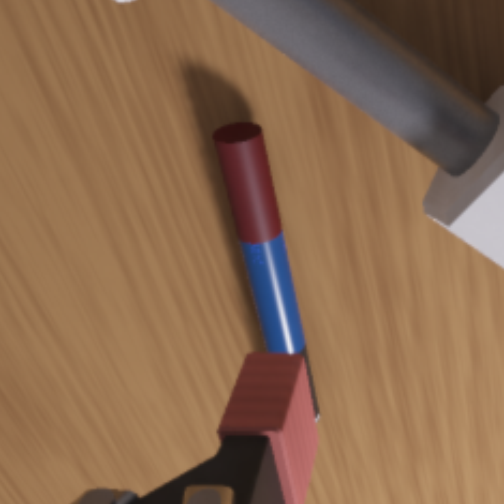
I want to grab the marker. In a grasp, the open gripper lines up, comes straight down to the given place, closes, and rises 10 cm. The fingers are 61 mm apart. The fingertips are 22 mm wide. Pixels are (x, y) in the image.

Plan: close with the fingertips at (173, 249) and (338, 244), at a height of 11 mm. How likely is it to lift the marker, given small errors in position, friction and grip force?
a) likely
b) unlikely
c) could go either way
c
